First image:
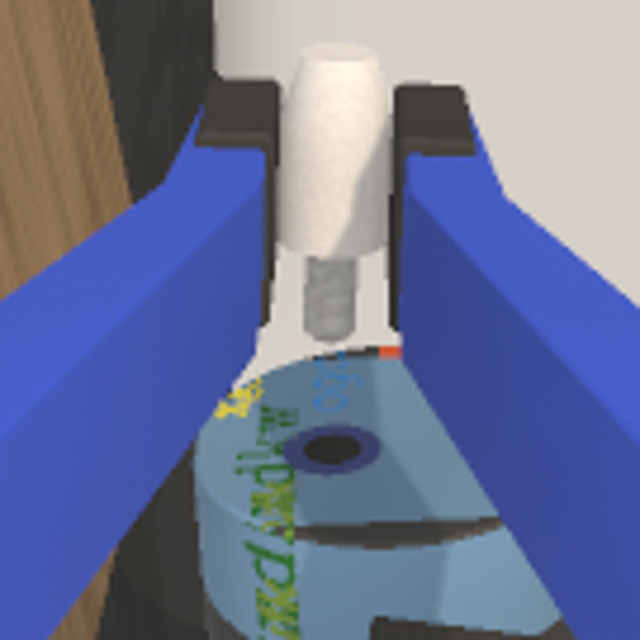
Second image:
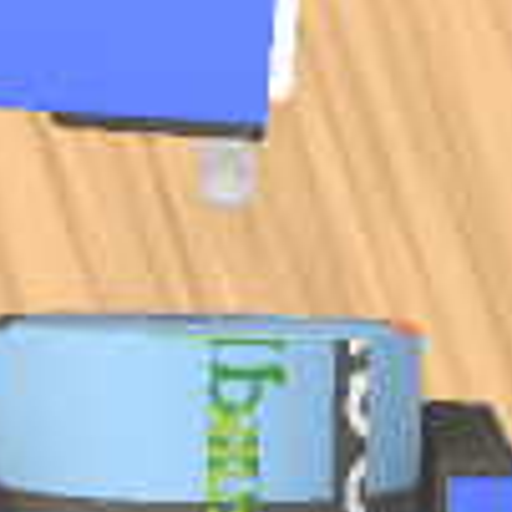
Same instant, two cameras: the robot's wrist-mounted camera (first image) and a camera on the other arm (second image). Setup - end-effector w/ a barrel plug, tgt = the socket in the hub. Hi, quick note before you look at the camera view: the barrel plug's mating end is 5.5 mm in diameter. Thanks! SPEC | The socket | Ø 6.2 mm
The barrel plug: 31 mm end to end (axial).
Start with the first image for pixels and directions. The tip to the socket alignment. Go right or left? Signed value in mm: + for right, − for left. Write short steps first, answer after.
Tip at [329, 335], socket at [332, 449]
Gap along the axis ≈ 10.9 mm
Pushed straight in, it lands at [334, 427]
Its miss has a component of 3.7 px right
Scale that way ≈ 9.39 px/mm
Offset = 3.7 / 9.39 = 0.4 mm
=> -0.4
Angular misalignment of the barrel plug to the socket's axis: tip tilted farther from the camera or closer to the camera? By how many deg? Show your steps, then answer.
If it were straight, the barrel plug would be seen about 64° from end-on
It's seen about 67° from end-on
Its rear end leans 67 - 64 = 3° farther from the camera, so its tip points closer to the camera
=> Closer, 3°
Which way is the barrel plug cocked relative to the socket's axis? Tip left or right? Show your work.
Tip at [329, 335]
30 mm back along its center line: [338, 62]
If it were straight, that would be at [312, 67]
The difference has a component of 26.0 px right
At about 9.87 px/mm, that's 26.0 / 9.87 = 2.6 mm
Its rear end leans asin(2.6 / 30) = 5° that way, so its tip points left
=> Left
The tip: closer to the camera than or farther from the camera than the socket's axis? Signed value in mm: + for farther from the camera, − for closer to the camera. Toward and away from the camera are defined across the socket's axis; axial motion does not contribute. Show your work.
The first image: tip at [329, 335], socket at [332, 449]
The second image: tip at [221, 207], socket at [171, 318]
Let g be the gap along the axis, d the offset away from the first image's camera, and s the offset to the right in the first image
s ≈ 0.4 mm
In the first image it looks 11.8 mm out along the axis: 0.87 g + 0.5 d = 11.8
In the second image it looks 4.7 mm across the axis (right is positive): 1.0 d + 0.03 s = 4.7
Solving: g = 10.9 mm, d = 4.7 mm
=> 4.7
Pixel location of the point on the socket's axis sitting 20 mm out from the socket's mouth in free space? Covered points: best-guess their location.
[321, 276]
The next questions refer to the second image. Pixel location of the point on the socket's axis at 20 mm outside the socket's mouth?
[174, 114]
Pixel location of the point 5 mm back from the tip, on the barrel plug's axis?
[225, 156]
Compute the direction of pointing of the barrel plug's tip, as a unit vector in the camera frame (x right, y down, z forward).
[-0.07, 0.98, 0.17]
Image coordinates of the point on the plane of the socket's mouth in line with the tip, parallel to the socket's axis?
[219, 319]
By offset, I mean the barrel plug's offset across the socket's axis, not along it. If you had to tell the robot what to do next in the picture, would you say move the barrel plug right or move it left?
I'd say move it left.
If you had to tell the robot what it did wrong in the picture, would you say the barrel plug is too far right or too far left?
I'd say it's too far right.
